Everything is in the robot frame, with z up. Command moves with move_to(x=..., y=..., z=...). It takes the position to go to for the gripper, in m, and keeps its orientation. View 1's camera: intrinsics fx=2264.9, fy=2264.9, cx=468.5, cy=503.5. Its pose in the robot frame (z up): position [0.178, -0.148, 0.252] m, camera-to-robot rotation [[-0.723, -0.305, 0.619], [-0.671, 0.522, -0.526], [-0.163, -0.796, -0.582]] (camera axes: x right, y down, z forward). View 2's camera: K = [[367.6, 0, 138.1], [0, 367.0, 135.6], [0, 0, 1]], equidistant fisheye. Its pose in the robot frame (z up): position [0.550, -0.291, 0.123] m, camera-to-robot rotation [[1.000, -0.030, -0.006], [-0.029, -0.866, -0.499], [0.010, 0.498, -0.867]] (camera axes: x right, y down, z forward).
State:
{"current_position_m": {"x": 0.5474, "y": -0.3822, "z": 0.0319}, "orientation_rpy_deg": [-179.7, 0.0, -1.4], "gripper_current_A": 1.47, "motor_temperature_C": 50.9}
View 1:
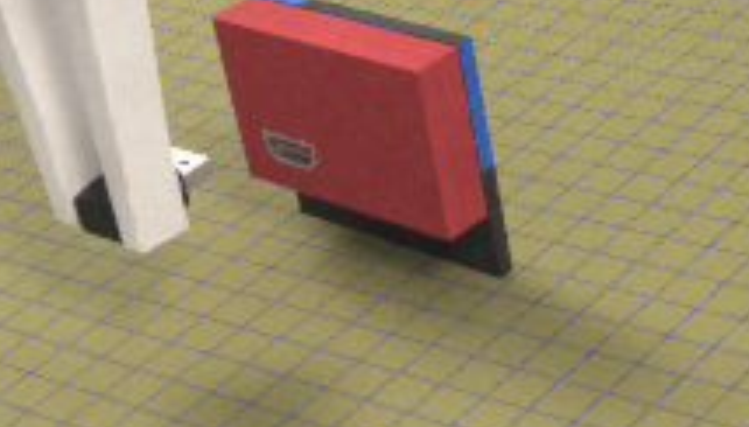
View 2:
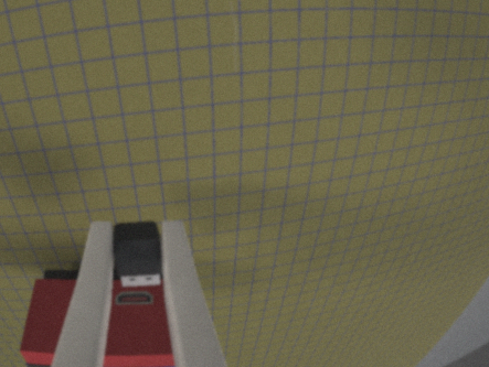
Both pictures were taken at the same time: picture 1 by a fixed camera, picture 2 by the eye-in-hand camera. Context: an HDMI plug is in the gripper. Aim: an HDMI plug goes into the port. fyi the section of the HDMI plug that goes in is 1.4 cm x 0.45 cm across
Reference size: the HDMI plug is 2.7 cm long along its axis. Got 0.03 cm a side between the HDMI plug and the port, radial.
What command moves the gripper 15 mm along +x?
move_to(x=0.5624, y=-0.3822, z=0.0319)
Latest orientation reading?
[-179.7, 0.0, -1.4]
